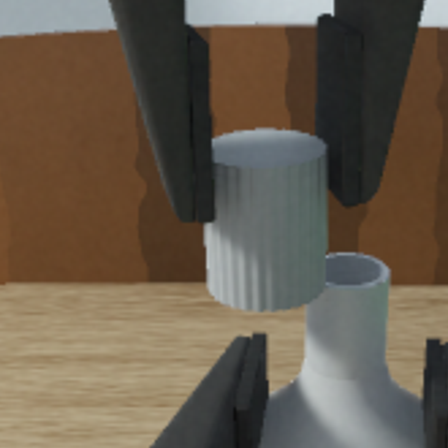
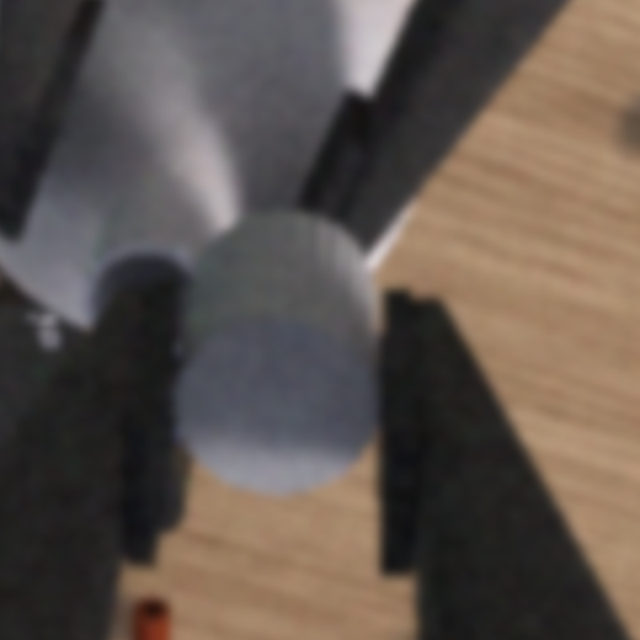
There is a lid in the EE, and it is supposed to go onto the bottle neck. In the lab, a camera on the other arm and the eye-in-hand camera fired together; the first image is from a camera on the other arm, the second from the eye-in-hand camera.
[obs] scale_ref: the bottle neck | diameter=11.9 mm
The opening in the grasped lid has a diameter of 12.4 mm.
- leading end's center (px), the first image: (267, 283)
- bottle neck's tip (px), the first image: (347, 269)
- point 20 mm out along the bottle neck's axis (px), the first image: (350, 133)
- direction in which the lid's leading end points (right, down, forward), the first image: [-0.01, 0.84, 0.54]
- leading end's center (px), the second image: (283, 293)
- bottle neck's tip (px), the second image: (146, 302)
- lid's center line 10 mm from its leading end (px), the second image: (280, 349)
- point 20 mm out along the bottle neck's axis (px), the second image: (122, 422)
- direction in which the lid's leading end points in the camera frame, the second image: [0.04, -0.50, 0.86]
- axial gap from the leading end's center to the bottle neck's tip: 0.2 mm
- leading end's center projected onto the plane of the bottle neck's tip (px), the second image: (283, 292)
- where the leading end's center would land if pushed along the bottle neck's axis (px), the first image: (267, 284)

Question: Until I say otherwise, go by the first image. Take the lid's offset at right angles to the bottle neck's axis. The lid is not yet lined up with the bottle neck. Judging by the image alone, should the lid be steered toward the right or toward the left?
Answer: Toward the right

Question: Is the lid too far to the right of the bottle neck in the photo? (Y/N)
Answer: N

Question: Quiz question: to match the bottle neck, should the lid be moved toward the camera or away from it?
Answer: Away from it

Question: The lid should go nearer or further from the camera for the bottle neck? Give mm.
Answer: Further, 4.7 mm.
